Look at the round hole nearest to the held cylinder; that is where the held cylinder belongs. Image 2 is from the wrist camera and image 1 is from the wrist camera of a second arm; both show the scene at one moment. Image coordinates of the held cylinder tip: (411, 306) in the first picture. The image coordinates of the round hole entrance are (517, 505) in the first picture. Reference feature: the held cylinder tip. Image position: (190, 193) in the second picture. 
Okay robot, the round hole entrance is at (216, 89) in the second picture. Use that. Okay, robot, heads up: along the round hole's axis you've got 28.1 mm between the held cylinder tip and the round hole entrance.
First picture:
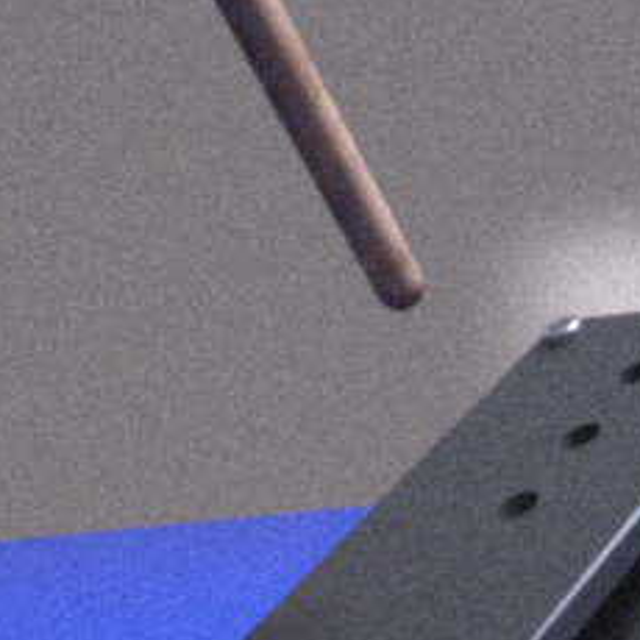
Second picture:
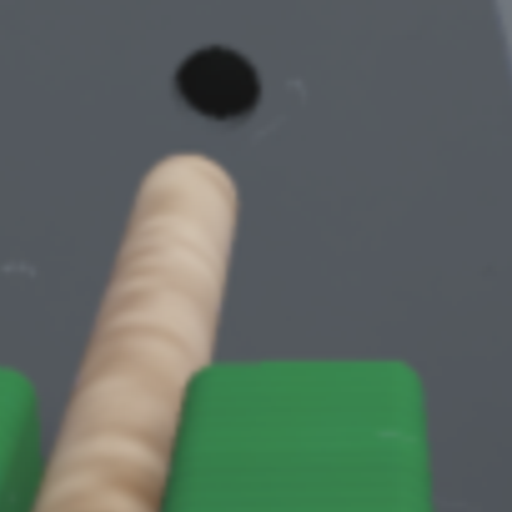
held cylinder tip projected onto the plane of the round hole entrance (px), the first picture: (517, 505)
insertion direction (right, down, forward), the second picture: [0.00, -0.33, 0.94]
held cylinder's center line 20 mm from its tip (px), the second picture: (164, 295)
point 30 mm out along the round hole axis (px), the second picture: (187, 202)
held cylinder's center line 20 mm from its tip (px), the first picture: (318, 133)
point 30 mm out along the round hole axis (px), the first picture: (403, 292)
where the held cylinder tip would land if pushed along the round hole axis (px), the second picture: (216, 89)
